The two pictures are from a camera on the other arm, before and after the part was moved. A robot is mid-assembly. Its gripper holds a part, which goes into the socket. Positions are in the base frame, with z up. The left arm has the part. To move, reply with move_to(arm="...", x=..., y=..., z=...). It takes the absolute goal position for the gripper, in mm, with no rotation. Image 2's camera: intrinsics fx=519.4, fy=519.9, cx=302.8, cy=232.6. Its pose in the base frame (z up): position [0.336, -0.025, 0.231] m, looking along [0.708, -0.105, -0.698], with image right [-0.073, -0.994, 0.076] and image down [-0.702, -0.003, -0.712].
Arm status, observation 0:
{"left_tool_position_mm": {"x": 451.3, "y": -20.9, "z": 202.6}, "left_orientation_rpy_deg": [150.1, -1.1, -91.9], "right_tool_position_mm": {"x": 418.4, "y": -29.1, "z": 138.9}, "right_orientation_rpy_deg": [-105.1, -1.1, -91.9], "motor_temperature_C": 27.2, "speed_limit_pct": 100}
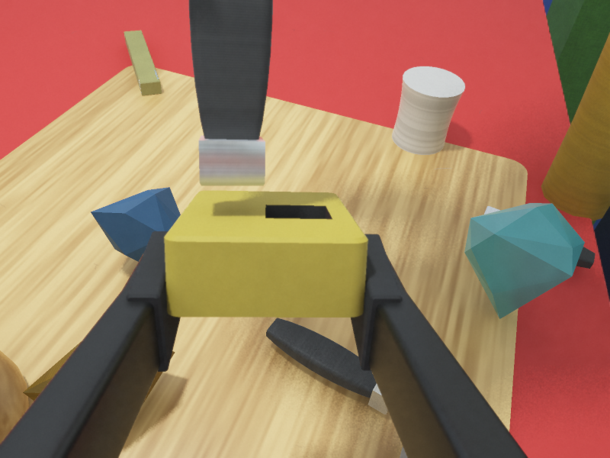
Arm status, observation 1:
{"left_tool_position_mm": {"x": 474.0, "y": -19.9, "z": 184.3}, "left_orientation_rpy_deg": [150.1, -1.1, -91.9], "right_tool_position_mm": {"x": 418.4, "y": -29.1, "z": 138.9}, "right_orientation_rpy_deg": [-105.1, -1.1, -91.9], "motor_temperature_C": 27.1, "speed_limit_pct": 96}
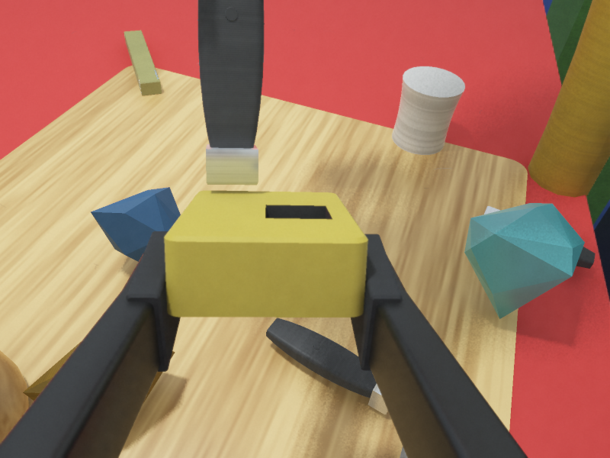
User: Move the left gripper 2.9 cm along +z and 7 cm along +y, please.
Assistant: move_to(arm="left", x=474.0, y=50.1, z=213.3)
